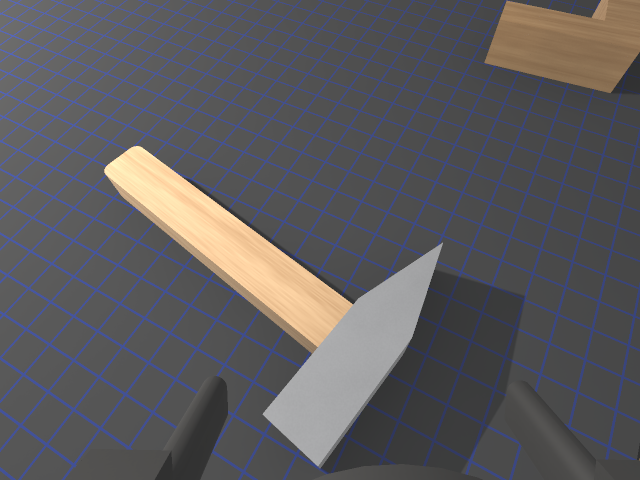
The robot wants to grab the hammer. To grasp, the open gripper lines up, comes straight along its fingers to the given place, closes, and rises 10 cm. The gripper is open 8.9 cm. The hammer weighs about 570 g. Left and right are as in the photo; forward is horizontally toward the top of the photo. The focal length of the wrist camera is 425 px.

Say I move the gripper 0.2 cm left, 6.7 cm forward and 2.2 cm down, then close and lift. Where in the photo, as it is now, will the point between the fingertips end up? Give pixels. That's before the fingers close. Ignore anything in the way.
[348, 250]

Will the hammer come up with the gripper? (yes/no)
no

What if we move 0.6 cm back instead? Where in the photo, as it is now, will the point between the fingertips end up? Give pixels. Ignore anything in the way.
[365, 420]

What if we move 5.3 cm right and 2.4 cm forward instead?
[515, 327]
